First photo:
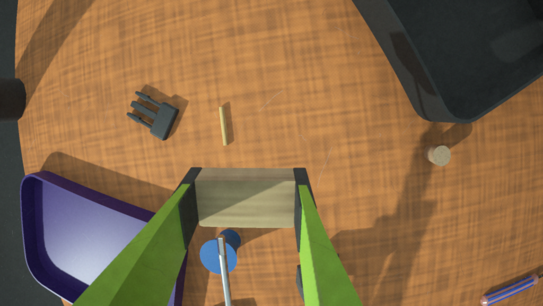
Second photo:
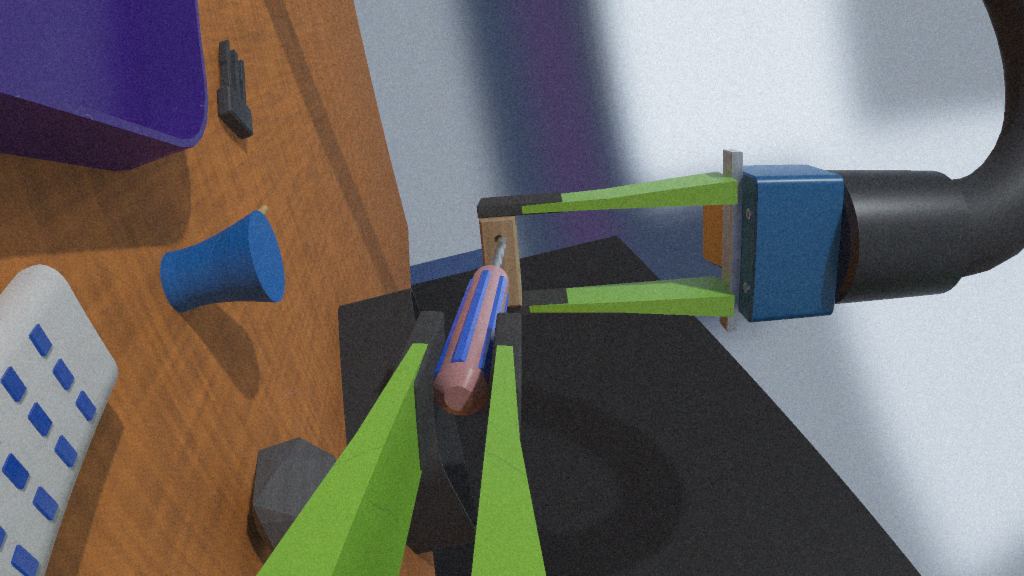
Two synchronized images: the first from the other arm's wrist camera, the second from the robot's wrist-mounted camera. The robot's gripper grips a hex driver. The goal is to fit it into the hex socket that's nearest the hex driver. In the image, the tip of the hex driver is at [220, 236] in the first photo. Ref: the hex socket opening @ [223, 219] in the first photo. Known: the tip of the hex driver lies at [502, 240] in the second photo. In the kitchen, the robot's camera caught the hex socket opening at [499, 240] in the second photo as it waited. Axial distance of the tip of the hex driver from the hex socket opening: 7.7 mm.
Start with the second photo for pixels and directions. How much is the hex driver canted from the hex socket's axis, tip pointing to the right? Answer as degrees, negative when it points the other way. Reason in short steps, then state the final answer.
Tip at [502, 240]
50 mm back along its center line: [492, 278]
If it were straight, that would be at [497, 277]
The difference has a component of 5.8 px to the left
At about 3.01 px/mm, that's 5.8 / 3.01 = 1.9 mm
Its back end leans asin(1.9 / 50) = 2° that way, so its tip points to the right
Answer: 2

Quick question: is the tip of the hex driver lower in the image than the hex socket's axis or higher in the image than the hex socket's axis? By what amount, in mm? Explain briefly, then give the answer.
Tip at [502, 240], hex socket at [499, 240]
Gap along the axis ≈ 7.7 mm
Pushed straight in, it lands at [503, 236]
Its miss has a component of 3.8 px toward the top of the picture
Scale that way ≈ 2.26 px/mm
Offset = 3.8 / 2.26 = 1.7 mm
Answer: Higher, 1.7 mm
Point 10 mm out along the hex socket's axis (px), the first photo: [224, 238]
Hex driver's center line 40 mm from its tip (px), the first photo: [227, 296]
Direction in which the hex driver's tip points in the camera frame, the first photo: [0.00, -0.95, -0.32]
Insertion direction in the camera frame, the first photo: [0.00, -0.96, -0.29]
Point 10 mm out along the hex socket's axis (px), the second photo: [498, 245]
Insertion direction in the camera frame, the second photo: [0.01, -0.32, 0.95]
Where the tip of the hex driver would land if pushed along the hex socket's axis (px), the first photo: [219, 221]
